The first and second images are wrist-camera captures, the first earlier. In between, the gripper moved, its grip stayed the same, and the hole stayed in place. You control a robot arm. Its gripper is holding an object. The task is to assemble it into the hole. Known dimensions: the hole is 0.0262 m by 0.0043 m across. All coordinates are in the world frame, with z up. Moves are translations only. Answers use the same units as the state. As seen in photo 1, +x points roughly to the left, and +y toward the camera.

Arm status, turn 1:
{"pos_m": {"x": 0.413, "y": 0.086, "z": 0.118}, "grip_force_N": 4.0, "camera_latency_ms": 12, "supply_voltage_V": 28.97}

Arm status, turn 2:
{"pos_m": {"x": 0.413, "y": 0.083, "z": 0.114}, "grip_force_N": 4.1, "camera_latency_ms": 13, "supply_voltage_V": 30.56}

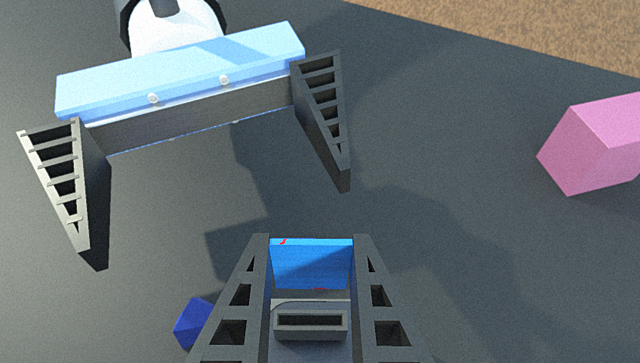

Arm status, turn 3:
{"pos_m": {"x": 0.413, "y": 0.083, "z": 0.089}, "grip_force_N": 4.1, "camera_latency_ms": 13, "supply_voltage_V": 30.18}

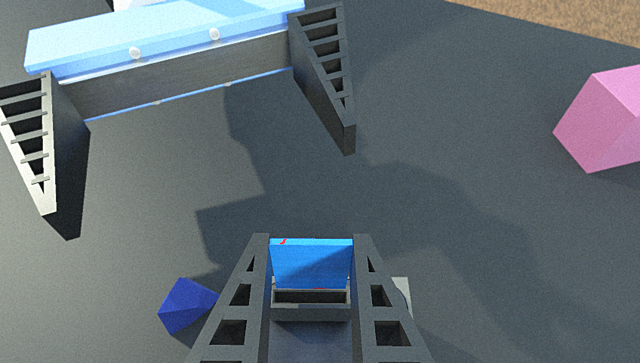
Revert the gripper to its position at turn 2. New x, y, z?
{"x": 0.413, "y": 0.083, "z": 0.114}

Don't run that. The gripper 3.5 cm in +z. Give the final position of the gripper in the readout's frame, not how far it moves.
{"x": 0.413, "y": 0.083, "z": 0.124}
